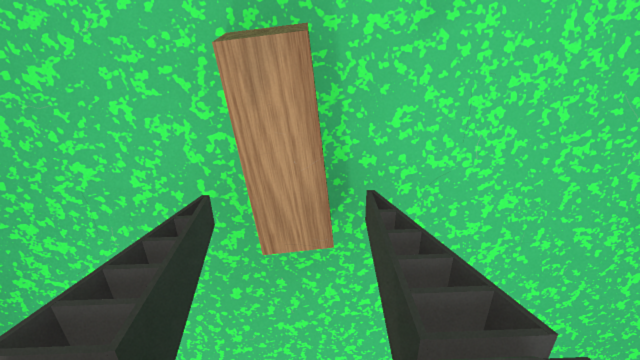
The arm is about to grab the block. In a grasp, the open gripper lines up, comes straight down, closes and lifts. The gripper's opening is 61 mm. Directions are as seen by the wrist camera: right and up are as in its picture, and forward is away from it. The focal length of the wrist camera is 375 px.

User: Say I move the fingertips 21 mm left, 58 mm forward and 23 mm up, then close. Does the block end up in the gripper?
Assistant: No.

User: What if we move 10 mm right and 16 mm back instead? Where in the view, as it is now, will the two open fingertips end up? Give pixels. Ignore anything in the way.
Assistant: [227, 213] and [399, 208]

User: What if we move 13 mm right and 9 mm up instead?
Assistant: [244, 186] and [397, 181]

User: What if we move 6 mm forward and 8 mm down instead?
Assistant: [216, 228] and [363, 223]

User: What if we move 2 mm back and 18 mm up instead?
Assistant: [210, 164] and [366, 159]
